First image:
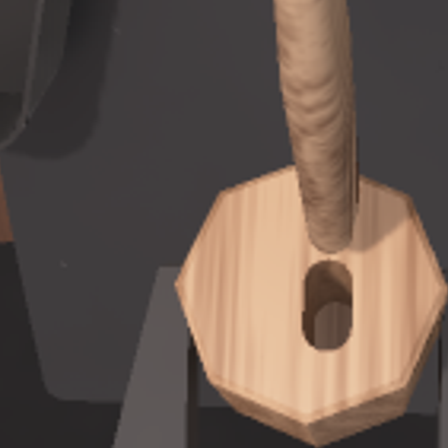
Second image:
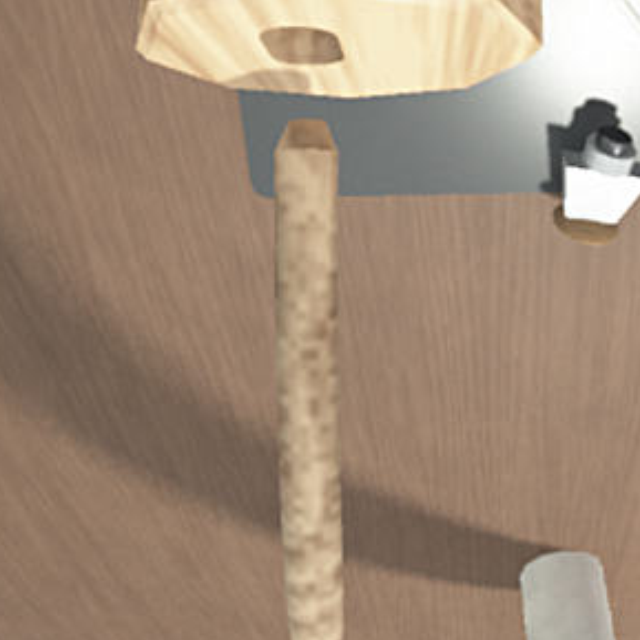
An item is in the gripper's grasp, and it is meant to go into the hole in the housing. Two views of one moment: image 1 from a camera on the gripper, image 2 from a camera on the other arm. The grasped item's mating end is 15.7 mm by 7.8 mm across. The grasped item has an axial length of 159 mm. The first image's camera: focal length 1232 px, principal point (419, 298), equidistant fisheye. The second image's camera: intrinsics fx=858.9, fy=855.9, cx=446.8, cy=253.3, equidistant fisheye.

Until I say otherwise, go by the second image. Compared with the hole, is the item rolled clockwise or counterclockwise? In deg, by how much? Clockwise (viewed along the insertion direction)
clockwise, 6°
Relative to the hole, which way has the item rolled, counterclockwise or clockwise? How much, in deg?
clockwise, 6°
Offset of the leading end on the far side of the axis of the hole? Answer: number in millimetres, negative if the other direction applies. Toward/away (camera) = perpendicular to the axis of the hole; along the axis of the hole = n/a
+14.1
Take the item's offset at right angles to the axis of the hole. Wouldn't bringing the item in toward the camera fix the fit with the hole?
Yes
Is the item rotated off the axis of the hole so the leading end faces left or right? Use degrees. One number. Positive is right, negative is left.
-1
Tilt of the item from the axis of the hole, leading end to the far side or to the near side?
near side
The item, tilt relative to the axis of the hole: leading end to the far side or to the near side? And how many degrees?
near side, 4°
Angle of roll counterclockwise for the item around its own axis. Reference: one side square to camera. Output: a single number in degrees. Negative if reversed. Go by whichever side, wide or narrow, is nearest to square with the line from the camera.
+2
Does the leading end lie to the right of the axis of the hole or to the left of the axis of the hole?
right
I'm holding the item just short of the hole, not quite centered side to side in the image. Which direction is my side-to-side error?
Rightward.
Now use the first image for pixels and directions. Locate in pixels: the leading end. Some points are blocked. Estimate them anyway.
(335, 219)
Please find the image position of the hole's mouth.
(327, 305)
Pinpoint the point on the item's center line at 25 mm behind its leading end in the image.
(328, 162)
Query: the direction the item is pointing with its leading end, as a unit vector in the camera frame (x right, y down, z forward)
[-0.02, 0.29, 0.96]
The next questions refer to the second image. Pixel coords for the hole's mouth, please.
(303, 47)
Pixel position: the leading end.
(307, 123)
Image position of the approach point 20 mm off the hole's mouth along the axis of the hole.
(297, 221)
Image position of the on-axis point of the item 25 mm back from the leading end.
(307, 316)
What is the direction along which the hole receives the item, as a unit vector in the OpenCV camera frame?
[0.01, -1.00, 0.04]
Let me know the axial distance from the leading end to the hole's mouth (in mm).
6.3 mm
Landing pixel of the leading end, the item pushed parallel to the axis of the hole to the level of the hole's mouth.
(309, 76)
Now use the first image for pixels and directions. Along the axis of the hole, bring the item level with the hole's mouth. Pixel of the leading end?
(336, 229)
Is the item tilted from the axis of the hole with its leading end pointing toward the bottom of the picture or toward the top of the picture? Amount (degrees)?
down, 4°
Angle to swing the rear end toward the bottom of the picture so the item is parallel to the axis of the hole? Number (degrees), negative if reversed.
+4
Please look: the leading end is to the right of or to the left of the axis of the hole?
right
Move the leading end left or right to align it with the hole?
left
